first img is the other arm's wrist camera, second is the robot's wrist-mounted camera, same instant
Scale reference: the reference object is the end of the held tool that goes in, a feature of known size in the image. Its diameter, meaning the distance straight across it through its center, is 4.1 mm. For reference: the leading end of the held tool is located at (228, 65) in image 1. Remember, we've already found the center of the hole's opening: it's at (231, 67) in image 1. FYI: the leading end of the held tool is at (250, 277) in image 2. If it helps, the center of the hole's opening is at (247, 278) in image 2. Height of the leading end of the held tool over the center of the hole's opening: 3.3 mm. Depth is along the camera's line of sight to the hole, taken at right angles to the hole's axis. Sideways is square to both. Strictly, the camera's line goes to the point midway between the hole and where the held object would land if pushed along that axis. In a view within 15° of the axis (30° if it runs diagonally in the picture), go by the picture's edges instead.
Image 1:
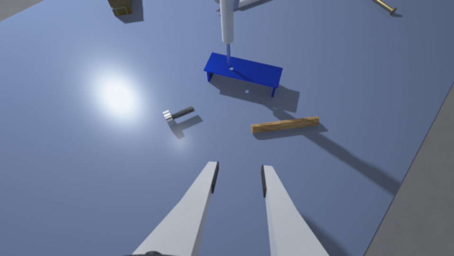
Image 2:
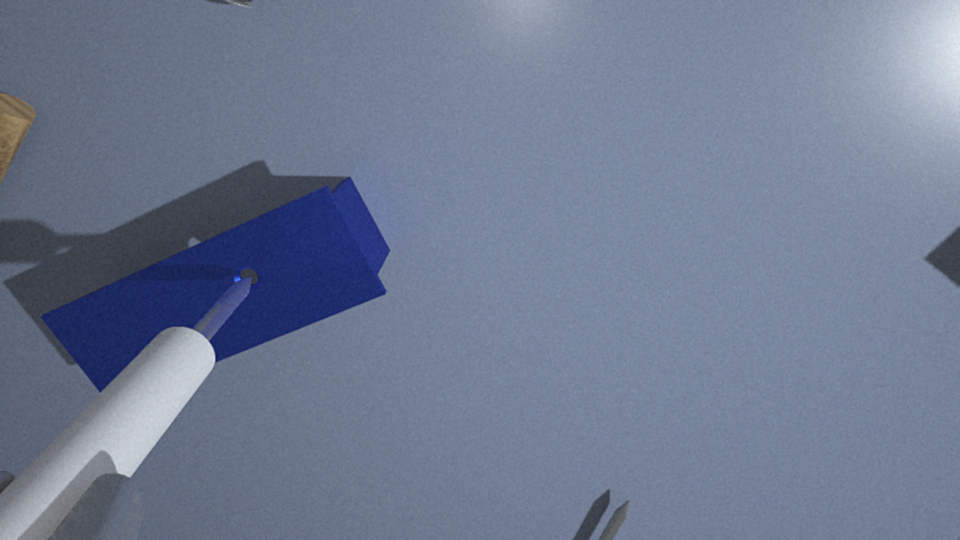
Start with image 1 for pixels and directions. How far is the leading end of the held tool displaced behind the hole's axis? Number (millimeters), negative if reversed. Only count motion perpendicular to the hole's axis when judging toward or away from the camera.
0.2

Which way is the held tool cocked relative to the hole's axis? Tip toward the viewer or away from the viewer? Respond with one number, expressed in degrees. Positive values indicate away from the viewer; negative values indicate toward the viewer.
-1

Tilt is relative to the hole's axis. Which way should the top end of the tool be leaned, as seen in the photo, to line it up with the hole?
Right

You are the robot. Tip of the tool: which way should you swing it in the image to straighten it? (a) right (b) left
b
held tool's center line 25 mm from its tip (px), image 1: (228, 48)
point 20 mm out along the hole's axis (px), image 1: (231, 55)
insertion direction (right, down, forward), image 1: [0.01, 0.49, 0.87]
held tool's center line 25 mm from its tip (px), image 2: (209, 324)
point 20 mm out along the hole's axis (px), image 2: (212, 314)
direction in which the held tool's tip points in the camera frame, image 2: [0.02, -0.40, 0.92]
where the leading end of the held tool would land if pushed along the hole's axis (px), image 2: (255, 272)
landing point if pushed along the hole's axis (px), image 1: (228, 67)

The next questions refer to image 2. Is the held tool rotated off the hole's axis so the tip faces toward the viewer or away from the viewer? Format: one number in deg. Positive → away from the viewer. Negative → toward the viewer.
2

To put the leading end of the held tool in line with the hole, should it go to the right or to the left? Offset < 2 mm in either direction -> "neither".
neither

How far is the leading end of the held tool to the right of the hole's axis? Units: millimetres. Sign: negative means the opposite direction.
0.4
